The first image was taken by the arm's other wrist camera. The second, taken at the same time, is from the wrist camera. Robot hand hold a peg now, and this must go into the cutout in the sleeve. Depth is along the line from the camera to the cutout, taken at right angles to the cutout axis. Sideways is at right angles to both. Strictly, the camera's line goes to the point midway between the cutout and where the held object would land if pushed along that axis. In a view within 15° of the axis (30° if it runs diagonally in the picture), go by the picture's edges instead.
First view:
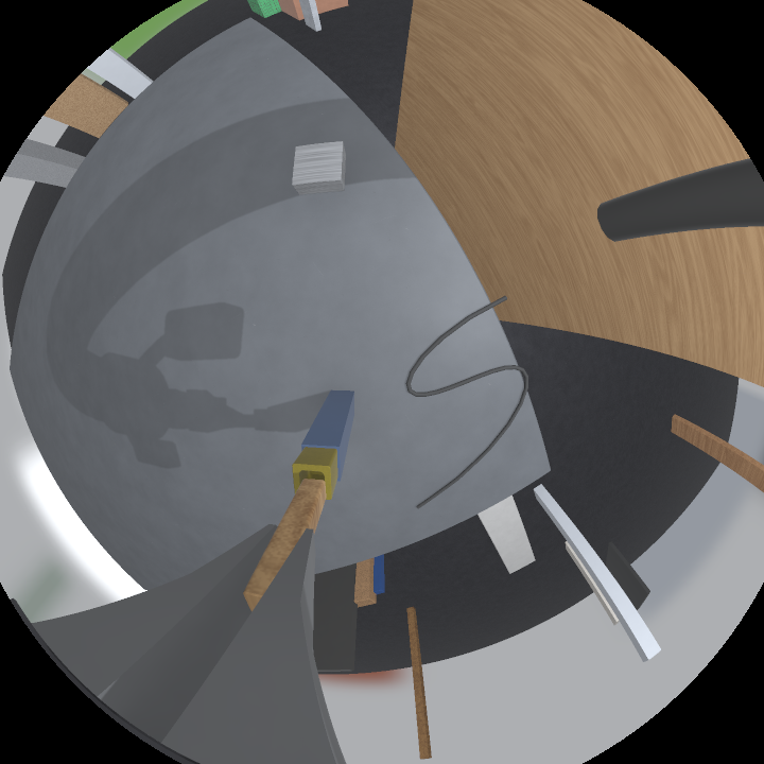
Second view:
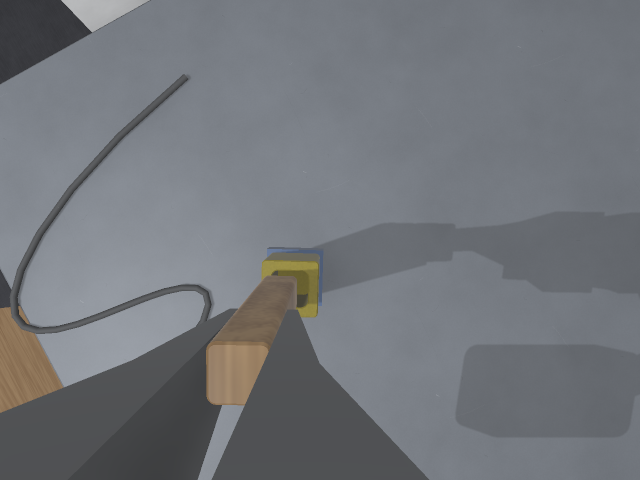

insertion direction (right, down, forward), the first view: [-0.02, -0.12, 0.99]
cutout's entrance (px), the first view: [311, 482]
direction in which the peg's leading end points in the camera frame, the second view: [0.01, -0.08, 1.00]
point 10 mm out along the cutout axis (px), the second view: [287, 294]
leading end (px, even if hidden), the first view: [314, 488]
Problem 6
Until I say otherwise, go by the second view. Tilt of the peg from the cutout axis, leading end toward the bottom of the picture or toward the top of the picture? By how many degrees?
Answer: 0.0°
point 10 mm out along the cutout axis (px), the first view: [307, 492]
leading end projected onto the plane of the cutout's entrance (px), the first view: [317, 483]
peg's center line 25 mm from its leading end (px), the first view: [302, 517]
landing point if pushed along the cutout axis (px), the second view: [281, 288]
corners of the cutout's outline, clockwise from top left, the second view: [271, 270], [308, 271], [307, 307], [270, 306]
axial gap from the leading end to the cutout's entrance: 6 mm
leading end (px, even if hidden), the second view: [280, 292]
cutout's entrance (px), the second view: [289, 289]
